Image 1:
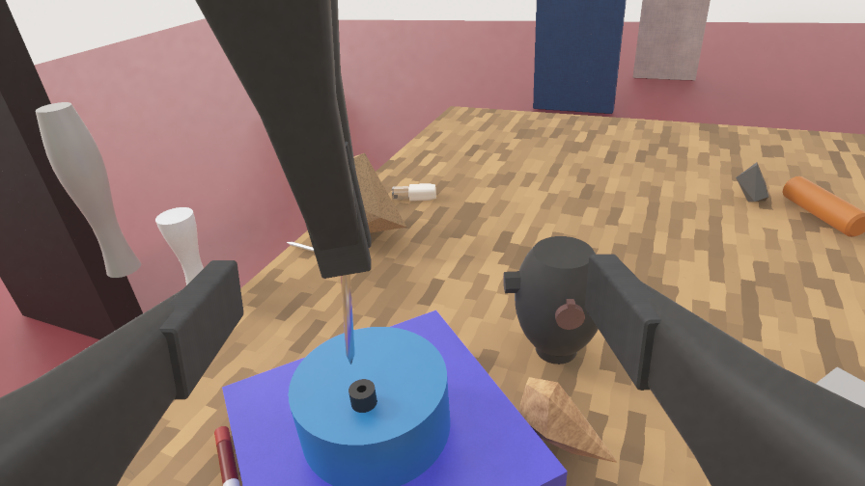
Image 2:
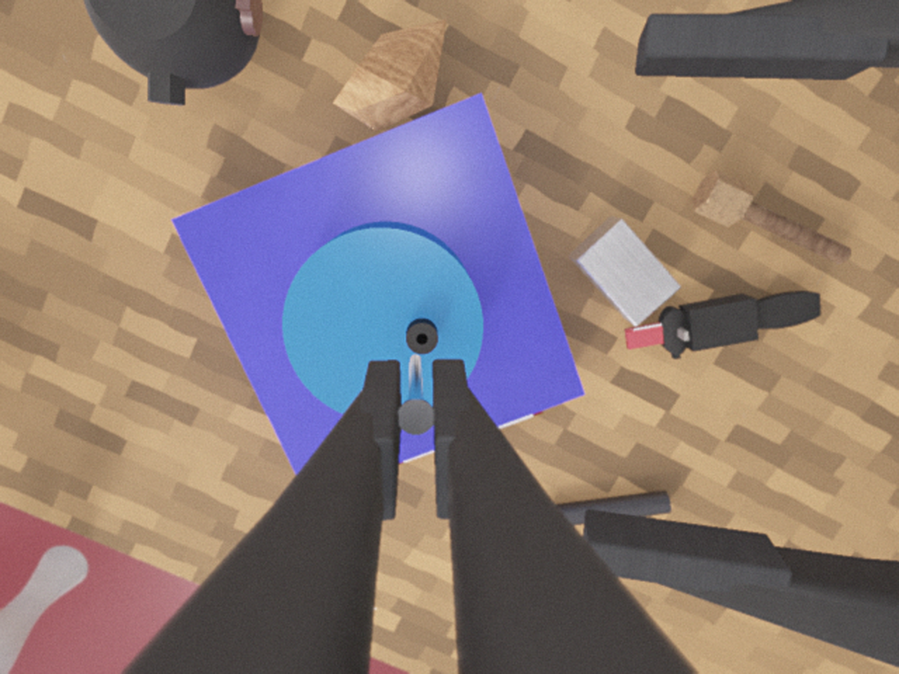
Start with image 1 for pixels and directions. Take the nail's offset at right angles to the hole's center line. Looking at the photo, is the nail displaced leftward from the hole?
Yes
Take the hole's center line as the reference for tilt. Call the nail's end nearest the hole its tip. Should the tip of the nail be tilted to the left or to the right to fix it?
The tip should be tilted to the right.
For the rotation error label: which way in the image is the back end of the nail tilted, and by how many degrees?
Right, 5°
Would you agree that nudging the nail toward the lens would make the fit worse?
No
